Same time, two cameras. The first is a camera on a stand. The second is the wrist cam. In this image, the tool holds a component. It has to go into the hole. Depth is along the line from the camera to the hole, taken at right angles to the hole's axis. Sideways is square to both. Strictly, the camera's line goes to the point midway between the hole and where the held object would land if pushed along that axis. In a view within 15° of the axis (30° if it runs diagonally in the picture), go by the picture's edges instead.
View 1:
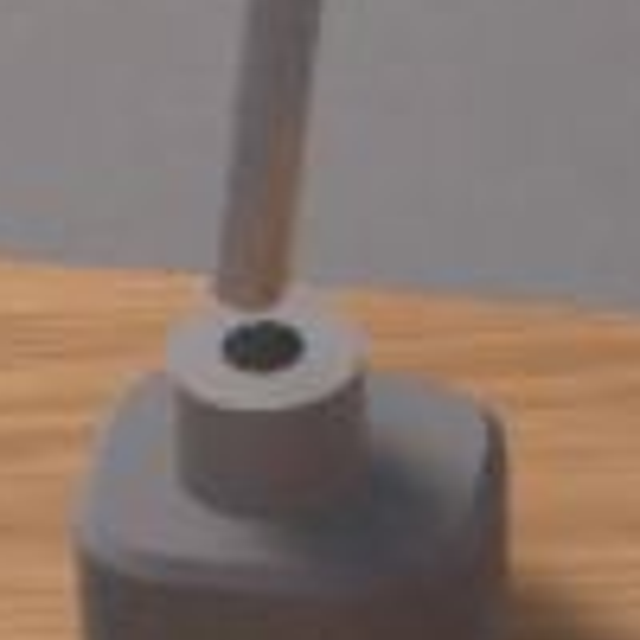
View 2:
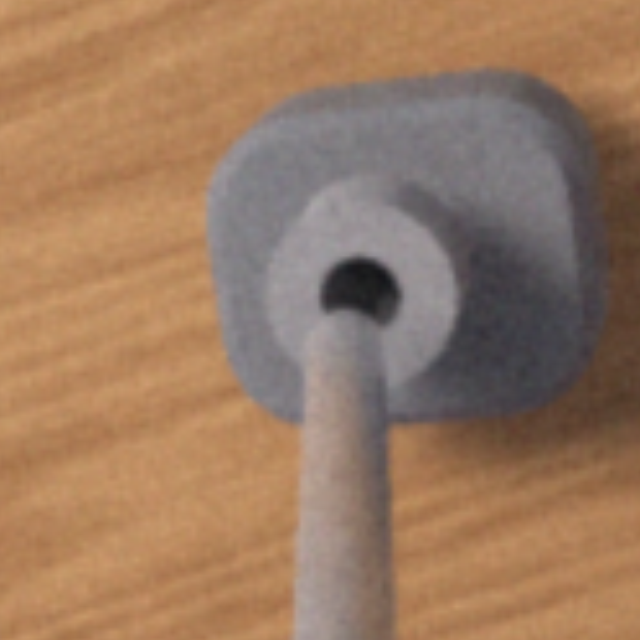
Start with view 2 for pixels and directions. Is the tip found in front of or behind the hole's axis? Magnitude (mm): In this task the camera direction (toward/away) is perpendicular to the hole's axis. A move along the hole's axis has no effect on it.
Behind, 2.2 mm
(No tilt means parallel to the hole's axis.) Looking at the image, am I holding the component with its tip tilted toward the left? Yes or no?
Yes
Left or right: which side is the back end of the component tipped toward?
Right
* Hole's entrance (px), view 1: (263, 347)
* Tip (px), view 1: (249, 285)
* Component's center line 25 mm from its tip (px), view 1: (275, 60)
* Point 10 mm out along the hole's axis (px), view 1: (259, 255)
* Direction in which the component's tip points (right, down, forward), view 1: [-0.08, 0.65, 0.76]
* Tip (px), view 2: (345, 347)
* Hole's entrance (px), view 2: (360, 296)
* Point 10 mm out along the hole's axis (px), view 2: (344, 323)
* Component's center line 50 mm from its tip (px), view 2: (345, 561)
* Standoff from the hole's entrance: 8.6 mm
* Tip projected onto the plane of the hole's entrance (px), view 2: (359, 323)
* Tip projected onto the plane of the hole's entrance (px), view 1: (253, 364)
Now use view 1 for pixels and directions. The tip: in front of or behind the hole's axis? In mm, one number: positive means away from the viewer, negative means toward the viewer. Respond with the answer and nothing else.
-2.3
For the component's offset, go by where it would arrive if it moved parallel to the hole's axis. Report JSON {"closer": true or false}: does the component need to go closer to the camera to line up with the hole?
{"closer": false}
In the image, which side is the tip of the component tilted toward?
Left
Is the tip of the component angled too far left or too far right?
Too far left
